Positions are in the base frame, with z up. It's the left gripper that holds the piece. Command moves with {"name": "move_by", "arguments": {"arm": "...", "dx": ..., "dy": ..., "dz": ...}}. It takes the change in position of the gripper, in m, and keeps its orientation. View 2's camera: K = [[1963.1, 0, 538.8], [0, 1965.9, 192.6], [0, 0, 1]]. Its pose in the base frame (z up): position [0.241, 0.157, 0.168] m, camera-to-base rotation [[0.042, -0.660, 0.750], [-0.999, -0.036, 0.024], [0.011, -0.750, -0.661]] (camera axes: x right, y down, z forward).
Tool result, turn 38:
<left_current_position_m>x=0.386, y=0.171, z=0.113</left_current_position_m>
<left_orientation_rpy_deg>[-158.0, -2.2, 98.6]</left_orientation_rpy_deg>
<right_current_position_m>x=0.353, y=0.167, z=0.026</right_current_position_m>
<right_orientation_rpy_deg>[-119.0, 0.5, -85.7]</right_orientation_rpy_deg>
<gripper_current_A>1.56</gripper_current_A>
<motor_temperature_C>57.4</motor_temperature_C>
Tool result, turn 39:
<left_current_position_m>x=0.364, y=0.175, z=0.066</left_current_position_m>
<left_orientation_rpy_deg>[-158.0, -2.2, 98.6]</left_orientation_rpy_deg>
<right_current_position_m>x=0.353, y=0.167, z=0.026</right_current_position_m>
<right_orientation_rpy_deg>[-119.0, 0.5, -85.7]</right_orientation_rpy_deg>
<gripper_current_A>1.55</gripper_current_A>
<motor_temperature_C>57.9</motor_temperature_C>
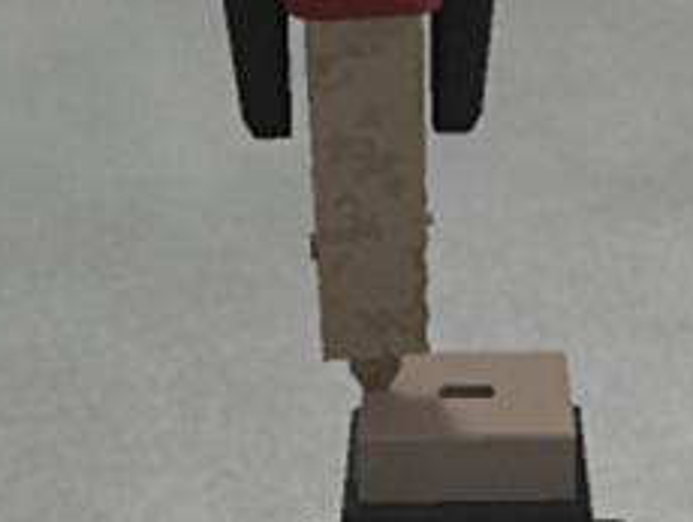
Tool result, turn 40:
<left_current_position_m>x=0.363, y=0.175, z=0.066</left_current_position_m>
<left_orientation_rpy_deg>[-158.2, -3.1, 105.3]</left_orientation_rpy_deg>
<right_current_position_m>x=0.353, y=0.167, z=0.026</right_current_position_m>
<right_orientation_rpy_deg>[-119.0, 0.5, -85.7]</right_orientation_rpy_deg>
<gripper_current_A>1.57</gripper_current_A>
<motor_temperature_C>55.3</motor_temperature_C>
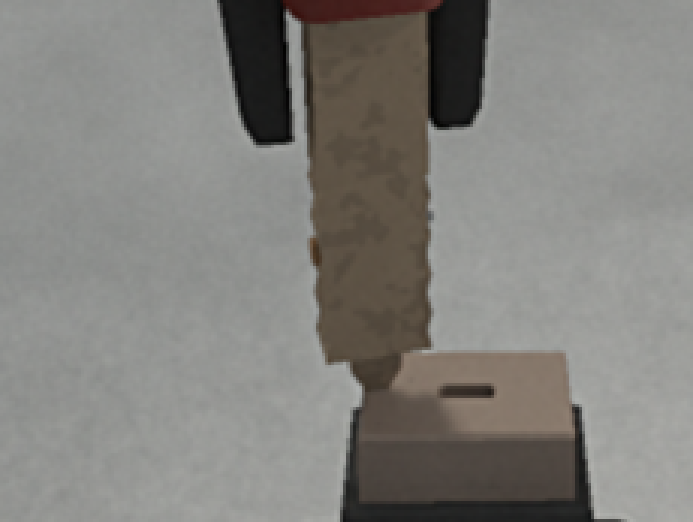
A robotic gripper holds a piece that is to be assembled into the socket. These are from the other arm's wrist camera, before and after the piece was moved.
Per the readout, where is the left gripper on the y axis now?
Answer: 0.175
